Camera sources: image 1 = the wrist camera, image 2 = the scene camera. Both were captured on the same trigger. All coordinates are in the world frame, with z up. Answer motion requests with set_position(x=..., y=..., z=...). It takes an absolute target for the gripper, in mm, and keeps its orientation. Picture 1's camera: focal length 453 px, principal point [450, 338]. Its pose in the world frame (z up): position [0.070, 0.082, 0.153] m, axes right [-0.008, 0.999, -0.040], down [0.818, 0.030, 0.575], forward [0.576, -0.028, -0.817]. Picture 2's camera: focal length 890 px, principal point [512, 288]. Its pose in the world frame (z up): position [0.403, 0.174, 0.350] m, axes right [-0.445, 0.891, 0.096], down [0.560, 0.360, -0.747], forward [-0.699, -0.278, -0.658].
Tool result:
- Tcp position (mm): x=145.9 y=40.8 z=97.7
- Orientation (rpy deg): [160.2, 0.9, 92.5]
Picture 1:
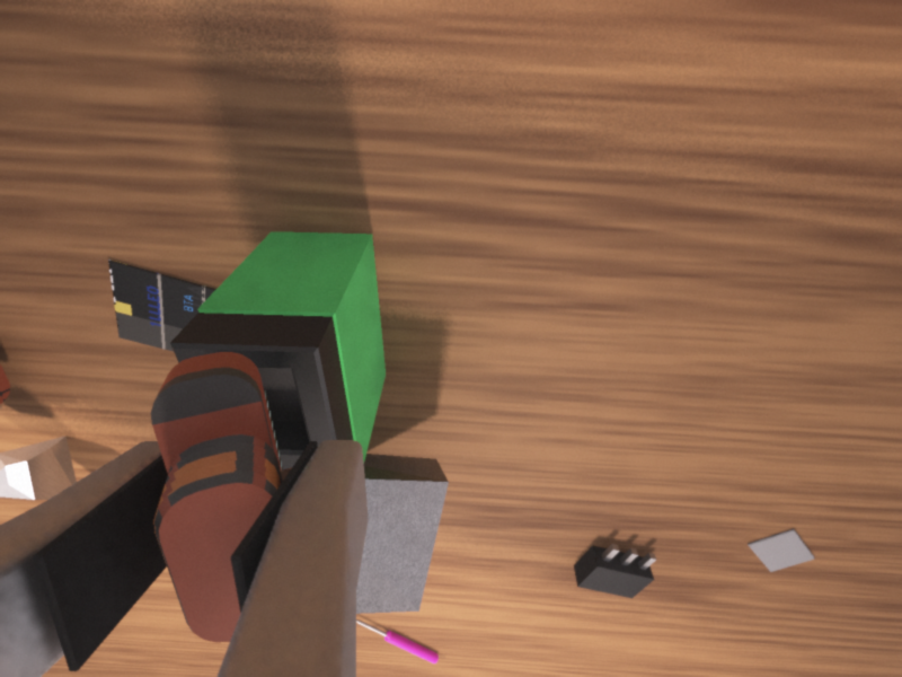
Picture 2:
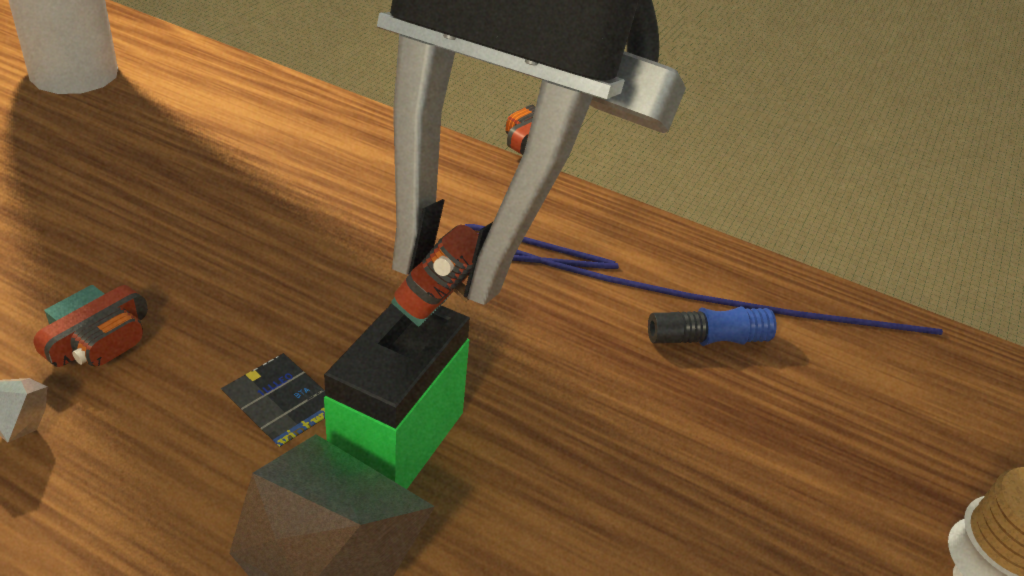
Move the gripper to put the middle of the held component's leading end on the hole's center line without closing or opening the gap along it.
set_position(x=148.5, y=40.8, z=97.7)
